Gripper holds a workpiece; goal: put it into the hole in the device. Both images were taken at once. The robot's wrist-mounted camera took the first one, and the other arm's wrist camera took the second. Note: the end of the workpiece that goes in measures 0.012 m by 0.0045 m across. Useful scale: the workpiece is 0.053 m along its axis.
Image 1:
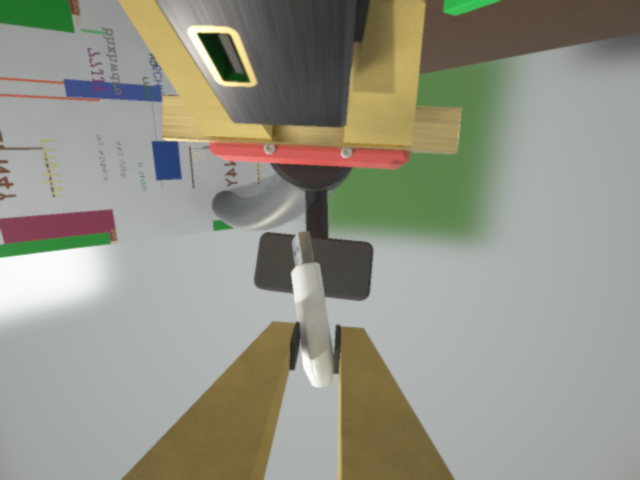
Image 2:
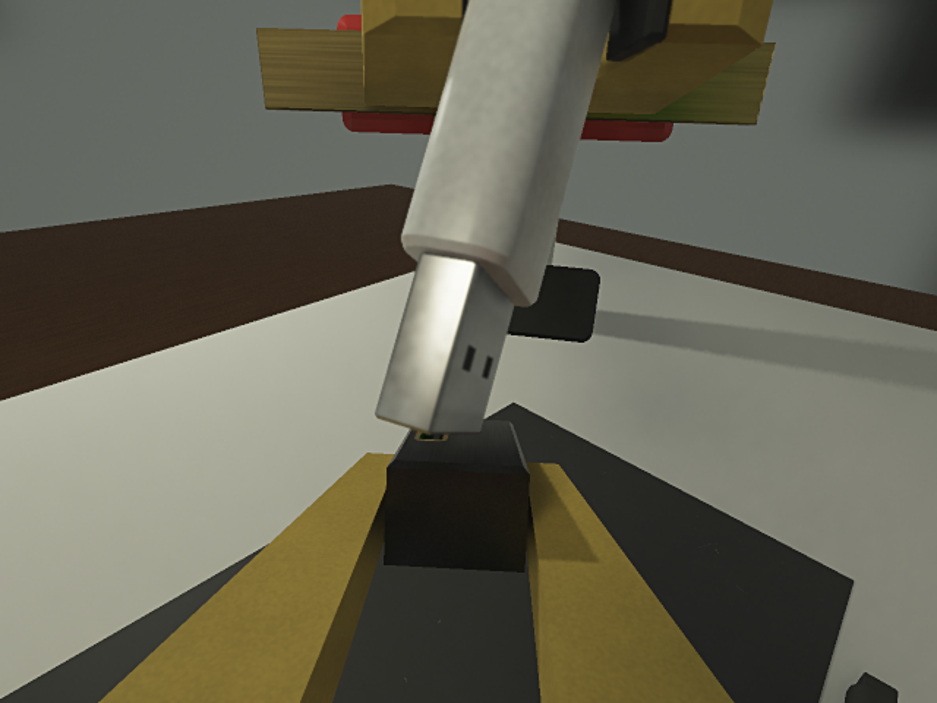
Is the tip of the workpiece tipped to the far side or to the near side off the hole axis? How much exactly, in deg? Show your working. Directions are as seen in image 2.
If it were straight, the workpiece would be seen about 77° from end-on
It's seen about 85° from end-on
Its tail end leans 85 - 77 = 8° to the far side, so its tip points to the near side
=> near side, 8°
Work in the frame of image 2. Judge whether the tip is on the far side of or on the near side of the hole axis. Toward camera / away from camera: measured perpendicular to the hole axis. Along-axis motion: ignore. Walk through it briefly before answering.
Image 2: tip at (432,427), hole at (432,433)
Image 1: tip at (300,236), hole at (226,59)
Let g be the gap along the axis, d the offset away from image 2's camera, and s the offset to the right in image 2
s ≈ 0.0 mm
In image 2 it looks 0.5 mm out along the axis: 0.97 g + 0.23 d = 0.5
In image 1 it looks 52.7 mm out along the axis: 0.85 g - 0.48 d - 0.22 s = 52.7
Solving: g = 18.7 mm, d = -76.7 mm
=> near side
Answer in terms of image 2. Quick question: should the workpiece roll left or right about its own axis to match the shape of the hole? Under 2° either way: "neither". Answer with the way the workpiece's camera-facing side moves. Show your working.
Across its tip, its midline runs from (407,419) to (459,435)
Matched to the hole, that would run from (405,419) to (460,434)
So it's rolled about 18° left
=> right
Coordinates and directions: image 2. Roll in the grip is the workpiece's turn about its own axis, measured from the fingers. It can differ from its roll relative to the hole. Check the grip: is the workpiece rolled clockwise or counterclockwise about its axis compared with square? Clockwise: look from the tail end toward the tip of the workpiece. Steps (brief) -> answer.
Across its tip, its midline runs from (407,419) to (459,435)
Square in the fingers, that would run from (405,419) to (460,435)
So it's rolled about 17° clockwise
=> clockwise
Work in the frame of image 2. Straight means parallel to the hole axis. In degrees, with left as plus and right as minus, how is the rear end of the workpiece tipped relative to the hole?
-13°
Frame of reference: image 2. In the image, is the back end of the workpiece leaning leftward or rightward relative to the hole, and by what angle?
Rightward, 13°
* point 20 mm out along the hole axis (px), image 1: (214,181)
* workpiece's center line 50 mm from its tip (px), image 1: (320,376)
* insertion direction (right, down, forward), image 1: [0.07, -0.99, 0.10]
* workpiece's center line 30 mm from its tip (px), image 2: (531,70)
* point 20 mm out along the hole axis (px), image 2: (436,347)
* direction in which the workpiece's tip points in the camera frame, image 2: [-0.27, 0.96, -0.06]
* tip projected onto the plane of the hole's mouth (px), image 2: (424,654)
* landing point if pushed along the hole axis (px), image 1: (303,188)
